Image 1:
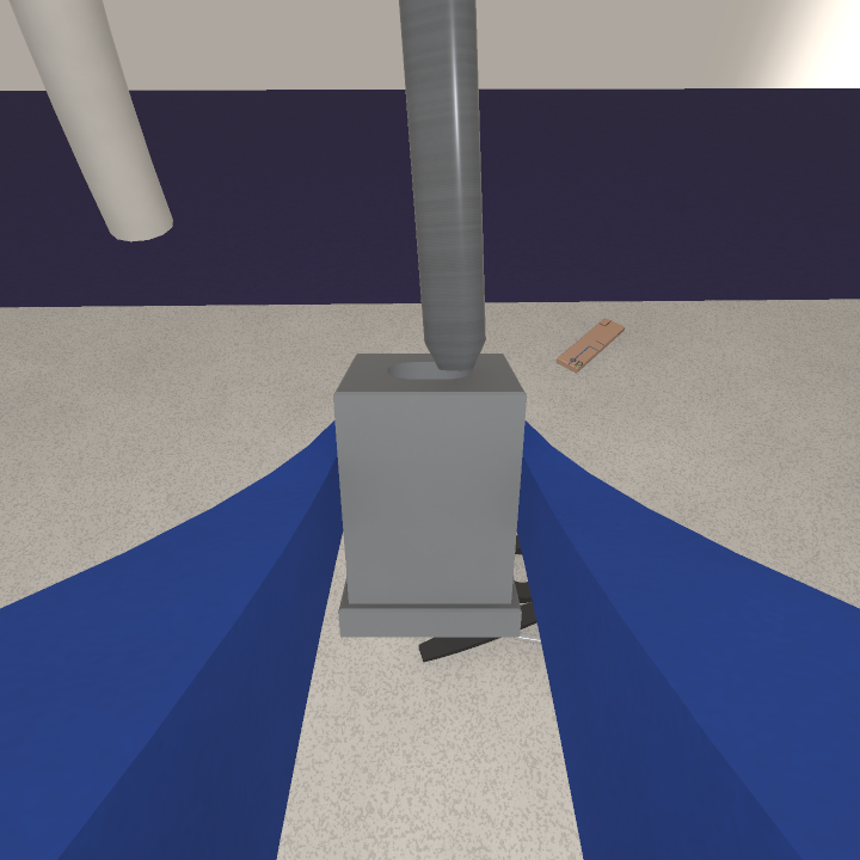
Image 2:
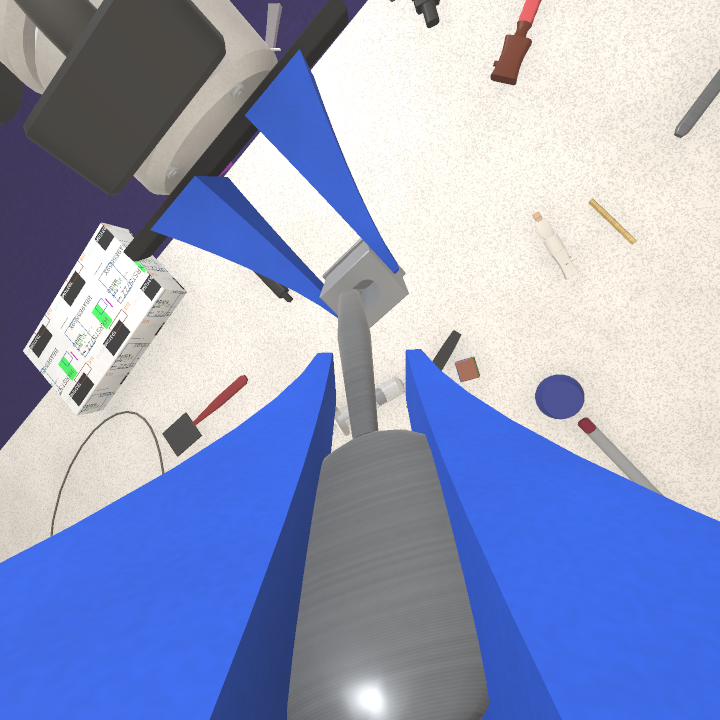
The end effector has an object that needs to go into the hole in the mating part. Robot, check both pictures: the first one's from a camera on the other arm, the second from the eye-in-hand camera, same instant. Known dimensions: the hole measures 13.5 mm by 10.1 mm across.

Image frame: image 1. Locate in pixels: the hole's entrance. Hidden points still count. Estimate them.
(429, 370)

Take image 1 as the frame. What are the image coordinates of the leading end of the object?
(456, 367)

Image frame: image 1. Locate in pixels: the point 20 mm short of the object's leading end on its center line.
(448, 222)

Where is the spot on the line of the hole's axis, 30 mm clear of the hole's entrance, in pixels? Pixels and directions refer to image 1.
(429, 153)

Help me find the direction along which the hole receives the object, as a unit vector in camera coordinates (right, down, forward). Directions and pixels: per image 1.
[0.00, 0.93, 0.38]

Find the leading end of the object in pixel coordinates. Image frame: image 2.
(349, 295)

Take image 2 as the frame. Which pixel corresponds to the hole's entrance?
(364, 295)

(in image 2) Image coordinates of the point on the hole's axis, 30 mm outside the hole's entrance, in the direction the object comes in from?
(364, 319)

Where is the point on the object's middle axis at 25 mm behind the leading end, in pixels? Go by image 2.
(351, 311)

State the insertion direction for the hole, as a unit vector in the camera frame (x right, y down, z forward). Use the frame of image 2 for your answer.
[0.01, -0.40, 0.92]

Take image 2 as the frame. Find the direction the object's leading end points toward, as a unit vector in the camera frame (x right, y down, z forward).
[-0.05, -0.36, 0.93]

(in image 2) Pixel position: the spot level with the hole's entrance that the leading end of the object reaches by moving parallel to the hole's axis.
(349, 294)

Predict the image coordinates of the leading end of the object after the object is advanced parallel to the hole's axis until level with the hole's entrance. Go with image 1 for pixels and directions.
(455, 377)

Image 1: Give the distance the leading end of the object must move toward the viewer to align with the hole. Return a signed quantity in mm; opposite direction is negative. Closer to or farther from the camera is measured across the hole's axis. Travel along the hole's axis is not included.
-4.1

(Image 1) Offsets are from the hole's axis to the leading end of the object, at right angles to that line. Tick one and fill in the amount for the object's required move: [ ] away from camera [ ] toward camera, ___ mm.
Away from camera, 4.1 mm

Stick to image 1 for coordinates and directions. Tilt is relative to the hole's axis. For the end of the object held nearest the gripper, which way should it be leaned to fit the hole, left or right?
right

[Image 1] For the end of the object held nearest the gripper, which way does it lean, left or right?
left

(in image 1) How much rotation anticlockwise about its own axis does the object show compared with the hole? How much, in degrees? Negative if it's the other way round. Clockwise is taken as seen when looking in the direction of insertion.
-23

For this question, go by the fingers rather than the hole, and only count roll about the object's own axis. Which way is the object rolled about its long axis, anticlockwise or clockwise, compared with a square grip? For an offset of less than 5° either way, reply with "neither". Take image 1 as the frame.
anticlockwise
